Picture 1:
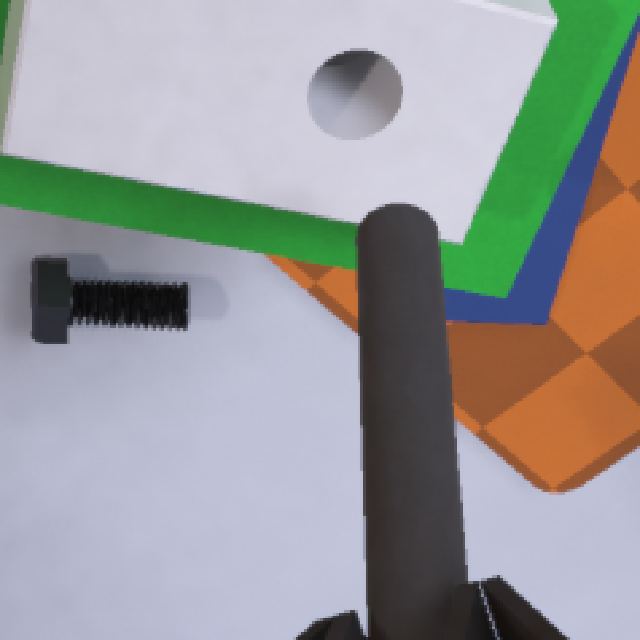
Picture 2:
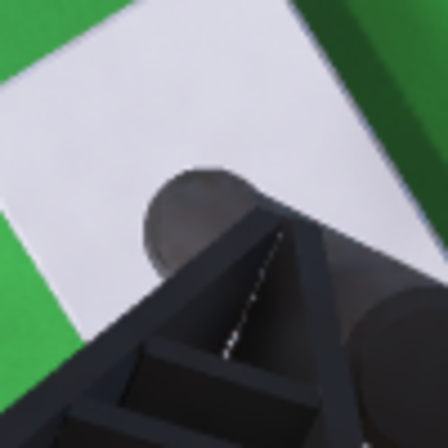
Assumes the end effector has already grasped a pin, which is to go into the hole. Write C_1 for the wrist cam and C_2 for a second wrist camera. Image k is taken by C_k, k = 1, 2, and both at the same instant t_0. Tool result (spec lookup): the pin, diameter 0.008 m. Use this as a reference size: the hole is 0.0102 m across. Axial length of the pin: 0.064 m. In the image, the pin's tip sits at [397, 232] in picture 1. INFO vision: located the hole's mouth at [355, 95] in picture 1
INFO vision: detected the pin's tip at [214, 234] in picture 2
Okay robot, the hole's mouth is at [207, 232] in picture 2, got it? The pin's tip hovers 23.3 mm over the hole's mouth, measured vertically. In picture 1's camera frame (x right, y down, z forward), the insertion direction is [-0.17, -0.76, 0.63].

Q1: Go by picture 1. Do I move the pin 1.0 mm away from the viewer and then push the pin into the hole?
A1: No. That move goes the wrong way. Tilt the pin's tail end 8° to the right, pivoting on its tip. Move the pin 1.0 mm toward the viewer. Then push it straight in.
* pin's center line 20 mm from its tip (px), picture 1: [405, 376]
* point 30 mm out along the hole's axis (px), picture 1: [406, 266]
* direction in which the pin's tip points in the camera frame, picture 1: [-0.03, -0.80, 0.60]
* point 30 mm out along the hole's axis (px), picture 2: [210, 252]
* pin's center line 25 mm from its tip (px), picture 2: [276, 276]
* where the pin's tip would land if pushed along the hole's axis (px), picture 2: [212, 220]
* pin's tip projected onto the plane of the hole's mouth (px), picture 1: [358, 103]
